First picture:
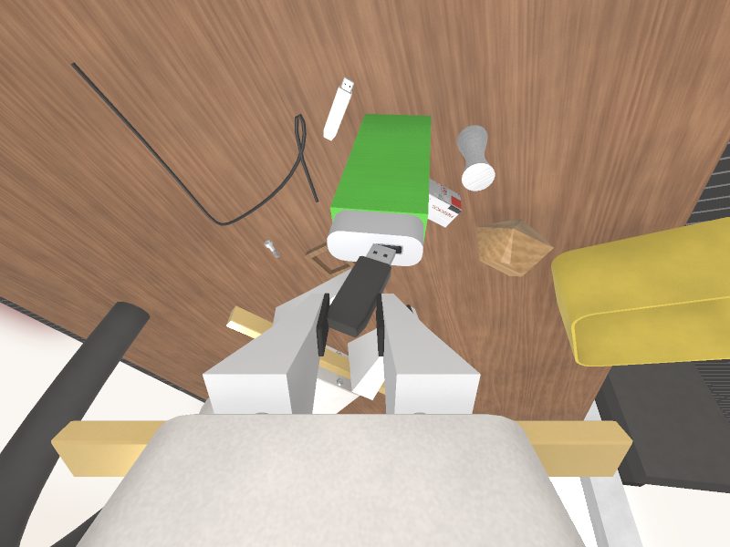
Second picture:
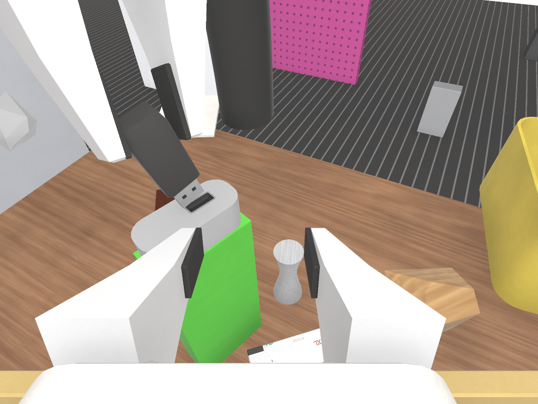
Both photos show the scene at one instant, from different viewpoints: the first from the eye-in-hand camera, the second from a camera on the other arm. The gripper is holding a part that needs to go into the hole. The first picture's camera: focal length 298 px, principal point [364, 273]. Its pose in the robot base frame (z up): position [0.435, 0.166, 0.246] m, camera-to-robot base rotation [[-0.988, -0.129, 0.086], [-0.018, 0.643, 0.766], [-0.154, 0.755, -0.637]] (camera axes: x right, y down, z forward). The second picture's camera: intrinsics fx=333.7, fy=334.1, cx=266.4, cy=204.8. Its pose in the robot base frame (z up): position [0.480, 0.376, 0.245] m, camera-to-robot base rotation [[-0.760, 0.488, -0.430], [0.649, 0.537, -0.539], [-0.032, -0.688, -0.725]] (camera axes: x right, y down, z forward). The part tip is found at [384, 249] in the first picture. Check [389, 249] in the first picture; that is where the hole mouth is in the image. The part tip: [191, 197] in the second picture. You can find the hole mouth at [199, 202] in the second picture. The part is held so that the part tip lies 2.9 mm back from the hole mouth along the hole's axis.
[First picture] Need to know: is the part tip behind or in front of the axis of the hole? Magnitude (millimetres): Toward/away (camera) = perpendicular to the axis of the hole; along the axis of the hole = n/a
2.1 mm in front
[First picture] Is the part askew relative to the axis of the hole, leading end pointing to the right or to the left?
Right
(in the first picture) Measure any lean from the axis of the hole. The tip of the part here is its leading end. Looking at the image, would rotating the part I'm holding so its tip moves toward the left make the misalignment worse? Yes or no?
No
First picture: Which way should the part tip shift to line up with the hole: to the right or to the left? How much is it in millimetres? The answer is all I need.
2.3 mm right
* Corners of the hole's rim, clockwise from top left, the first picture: [376, 244], [401, 246], [401, 253], [376, 251]
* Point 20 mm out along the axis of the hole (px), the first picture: [384, 278]
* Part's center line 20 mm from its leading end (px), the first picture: [368, 278]
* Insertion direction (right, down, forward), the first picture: [0.15, -0.75, 0.64]
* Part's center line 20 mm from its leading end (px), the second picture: [171, 169]
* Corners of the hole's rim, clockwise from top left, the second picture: [184, 206], [207, 192], [214, 197], [191, 212]
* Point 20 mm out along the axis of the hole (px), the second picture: [191, 168]
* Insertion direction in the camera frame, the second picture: [0.03, 0.69, 0.72]
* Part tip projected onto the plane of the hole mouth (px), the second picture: [192, 201]
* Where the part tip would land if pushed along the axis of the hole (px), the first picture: [385, 245]
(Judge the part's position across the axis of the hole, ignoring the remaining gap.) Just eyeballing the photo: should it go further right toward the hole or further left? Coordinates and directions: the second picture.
It should go further right.
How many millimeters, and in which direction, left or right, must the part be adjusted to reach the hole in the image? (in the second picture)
2.9 mm, right
